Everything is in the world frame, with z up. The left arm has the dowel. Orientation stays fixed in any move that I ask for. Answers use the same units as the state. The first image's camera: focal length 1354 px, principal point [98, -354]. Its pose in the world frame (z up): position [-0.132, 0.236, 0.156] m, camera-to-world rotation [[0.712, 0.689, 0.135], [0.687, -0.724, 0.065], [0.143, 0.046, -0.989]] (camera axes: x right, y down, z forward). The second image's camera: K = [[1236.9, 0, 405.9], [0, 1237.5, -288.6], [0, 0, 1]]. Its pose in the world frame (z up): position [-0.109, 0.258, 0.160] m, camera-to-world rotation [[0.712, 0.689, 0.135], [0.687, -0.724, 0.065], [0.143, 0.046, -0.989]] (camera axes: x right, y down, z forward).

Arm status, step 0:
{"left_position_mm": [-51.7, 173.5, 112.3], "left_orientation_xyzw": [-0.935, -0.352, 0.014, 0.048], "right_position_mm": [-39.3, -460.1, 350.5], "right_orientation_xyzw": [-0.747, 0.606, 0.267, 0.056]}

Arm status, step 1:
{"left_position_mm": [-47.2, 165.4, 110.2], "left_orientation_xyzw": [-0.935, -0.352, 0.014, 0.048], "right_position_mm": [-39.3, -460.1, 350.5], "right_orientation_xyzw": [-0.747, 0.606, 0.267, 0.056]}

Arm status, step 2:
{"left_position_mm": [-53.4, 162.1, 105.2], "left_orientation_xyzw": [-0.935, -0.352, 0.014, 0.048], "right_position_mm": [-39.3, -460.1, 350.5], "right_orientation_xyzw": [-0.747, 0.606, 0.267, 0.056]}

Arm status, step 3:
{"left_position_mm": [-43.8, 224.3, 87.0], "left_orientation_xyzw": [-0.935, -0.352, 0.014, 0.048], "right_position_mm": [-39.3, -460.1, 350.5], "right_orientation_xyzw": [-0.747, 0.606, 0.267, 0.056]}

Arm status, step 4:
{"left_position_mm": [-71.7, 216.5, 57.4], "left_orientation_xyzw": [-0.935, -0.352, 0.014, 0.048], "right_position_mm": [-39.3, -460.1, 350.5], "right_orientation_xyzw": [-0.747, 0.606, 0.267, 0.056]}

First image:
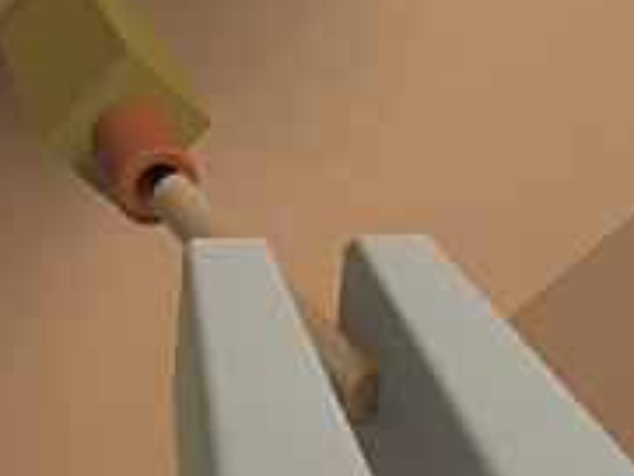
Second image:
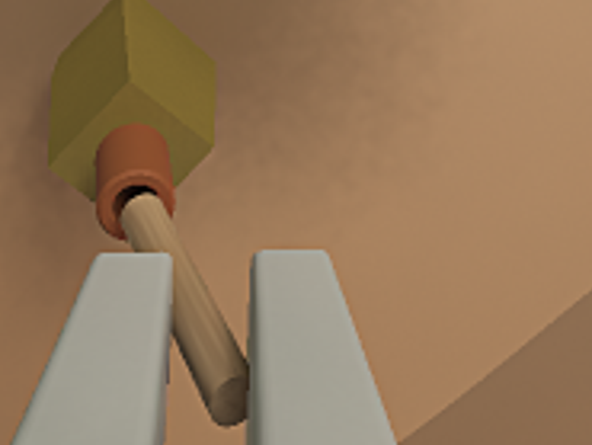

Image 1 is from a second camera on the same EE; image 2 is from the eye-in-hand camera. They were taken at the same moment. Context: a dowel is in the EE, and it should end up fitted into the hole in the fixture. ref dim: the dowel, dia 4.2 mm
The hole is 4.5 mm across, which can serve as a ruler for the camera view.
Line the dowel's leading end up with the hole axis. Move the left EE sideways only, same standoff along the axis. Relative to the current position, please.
[0.1, -0.8, 0.0]
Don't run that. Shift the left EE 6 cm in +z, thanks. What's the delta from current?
[0.0, 0.0, 60.0]
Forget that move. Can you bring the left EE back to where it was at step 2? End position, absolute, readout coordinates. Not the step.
[-53.4, 162.1, 105.2]
